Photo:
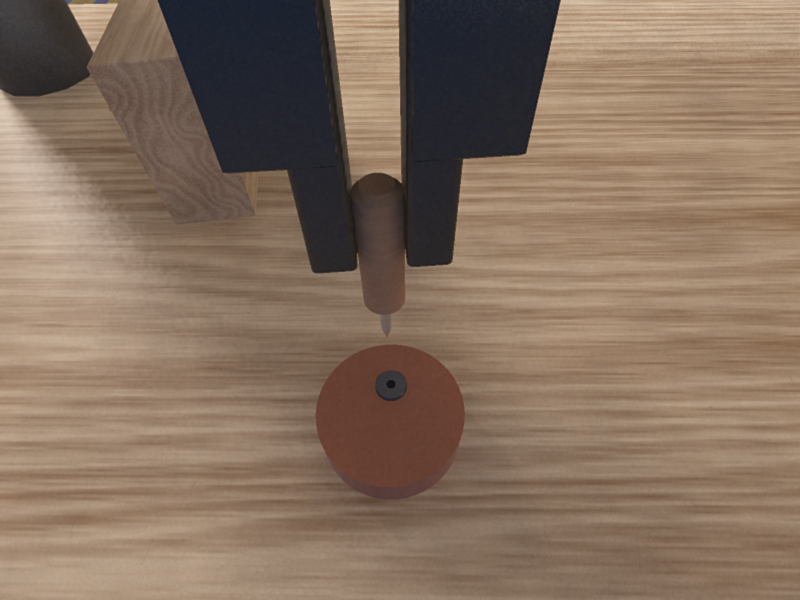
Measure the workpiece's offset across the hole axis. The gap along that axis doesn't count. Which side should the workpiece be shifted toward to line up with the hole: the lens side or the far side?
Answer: the far side
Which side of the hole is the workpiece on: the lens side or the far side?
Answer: the lens side
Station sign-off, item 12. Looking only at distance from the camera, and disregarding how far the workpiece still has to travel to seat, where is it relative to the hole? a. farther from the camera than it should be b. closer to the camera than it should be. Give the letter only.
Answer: b
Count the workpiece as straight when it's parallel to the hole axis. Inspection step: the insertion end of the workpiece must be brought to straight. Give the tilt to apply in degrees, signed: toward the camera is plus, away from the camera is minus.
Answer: -3°
